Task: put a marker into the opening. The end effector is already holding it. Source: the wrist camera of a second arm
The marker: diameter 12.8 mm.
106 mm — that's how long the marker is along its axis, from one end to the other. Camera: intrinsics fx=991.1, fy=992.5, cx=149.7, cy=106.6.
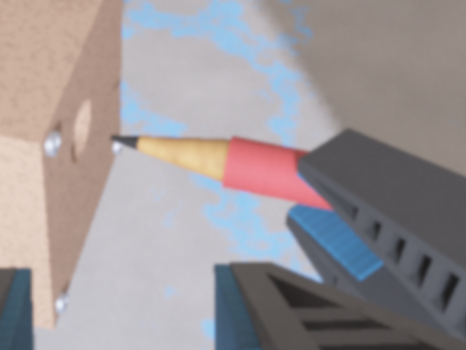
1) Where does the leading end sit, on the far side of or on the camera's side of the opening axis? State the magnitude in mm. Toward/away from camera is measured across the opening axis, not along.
Can't tell exactly from this view: probably between 8.0 mm to the camera's side and 2.0 mm to the far side. A closer look or another angle would help.

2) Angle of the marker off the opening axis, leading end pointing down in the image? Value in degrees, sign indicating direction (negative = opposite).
0

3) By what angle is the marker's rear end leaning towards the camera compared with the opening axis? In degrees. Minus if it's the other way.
0
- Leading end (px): (110, 137)
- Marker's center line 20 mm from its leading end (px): (189, 153)
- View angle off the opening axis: 78°
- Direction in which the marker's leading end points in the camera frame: [-0.97, -0.19, 0.14]
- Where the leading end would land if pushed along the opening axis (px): (81, 131)
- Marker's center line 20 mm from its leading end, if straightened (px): (189, 153)
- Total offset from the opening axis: 0.2 mm
